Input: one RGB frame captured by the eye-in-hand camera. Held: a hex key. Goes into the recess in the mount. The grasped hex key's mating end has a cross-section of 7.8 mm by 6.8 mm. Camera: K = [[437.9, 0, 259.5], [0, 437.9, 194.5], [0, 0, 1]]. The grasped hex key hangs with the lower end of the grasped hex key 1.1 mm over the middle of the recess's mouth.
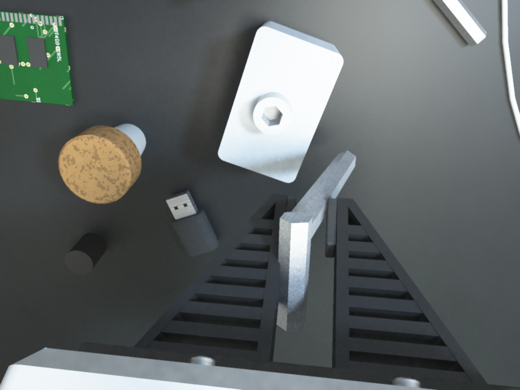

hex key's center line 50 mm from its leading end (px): [316, 202]
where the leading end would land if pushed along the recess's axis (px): [346, 158]
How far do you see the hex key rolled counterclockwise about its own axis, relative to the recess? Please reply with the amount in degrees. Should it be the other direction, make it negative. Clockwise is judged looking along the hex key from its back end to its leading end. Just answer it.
19
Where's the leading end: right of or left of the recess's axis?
right
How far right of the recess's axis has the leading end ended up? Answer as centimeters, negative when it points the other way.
2.65
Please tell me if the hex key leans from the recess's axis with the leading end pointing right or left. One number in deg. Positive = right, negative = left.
15
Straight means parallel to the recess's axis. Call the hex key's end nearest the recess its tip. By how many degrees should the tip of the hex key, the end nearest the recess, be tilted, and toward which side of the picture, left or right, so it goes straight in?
15° to the left
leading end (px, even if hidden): [346, 159]
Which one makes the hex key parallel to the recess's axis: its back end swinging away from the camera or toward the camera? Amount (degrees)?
away, 7°
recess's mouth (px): [272, 116]
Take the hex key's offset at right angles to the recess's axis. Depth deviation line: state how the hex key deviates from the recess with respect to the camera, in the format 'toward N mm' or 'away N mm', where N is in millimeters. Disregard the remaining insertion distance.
away 19.5 mm
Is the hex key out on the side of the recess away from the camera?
Yes
